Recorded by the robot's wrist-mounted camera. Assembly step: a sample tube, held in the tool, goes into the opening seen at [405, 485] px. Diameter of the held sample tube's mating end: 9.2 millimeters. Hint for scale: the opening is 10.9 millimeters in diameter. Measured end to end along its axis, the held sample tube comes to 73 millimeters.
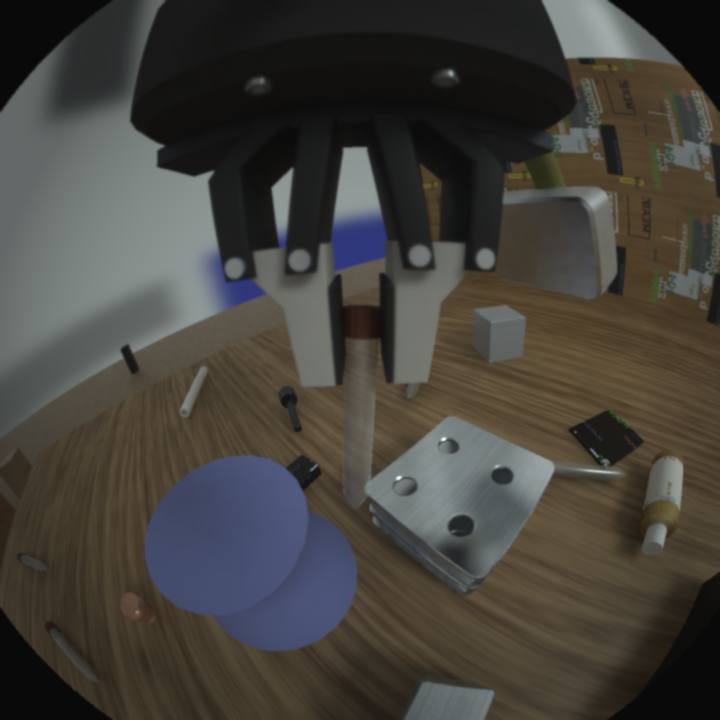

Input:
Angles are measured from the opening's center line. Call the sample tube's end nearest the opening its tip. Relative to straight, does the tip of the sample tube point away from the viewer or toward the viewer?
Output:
toward
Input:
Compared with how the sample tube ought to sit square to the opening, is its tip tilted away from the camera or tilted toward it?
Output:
Toward it
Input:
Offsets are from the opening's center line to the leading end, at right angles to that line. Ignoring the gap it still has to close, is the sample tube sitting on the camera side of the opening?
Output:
Yes
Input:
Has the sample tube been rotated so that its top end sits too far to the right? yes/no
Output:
yes
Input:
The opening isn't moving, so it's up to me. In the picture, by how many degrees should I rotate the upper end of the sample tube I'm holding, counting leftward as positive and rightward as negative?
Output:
12.5°
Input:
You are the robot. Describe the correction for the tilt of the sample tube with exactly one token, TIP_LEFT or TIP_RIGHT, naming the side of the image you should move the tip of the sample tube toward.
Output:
TIP_RIGHT
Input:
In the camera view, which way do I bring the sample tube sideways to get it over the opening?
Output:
To the right
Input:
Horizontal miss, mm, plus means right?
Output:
-21.9 mm
